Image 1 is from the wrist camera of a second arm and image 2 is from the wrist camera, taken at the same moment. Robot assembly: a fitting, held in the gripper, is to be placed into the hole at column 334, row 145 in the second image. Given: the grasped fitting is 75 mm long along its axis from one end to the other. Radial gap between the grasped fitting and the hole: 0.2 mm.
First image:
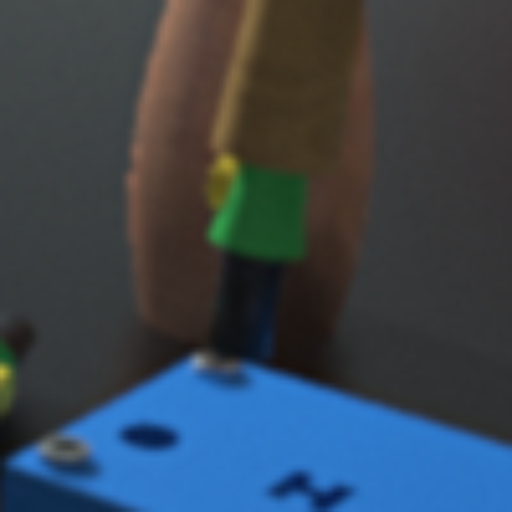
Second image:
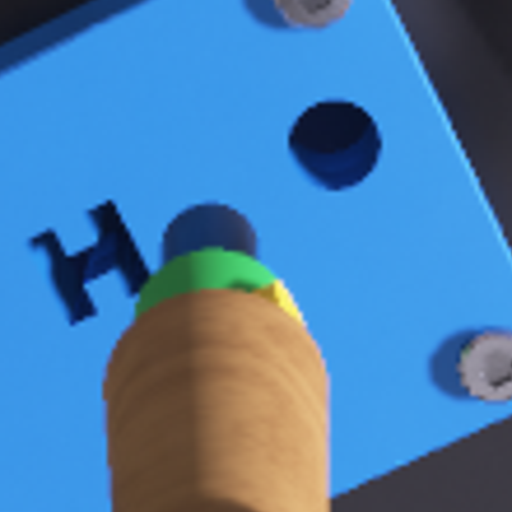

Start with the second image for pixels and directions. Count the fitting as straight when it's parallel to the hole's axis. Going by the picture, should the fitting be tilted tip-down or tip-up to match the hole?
tip-down

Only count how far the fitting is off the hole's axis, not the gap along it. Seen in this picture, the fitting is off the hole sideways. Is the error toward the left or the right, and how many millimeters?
Toward the left, 10.8 mm

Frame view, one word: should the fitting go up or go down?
up

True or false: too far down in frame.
True
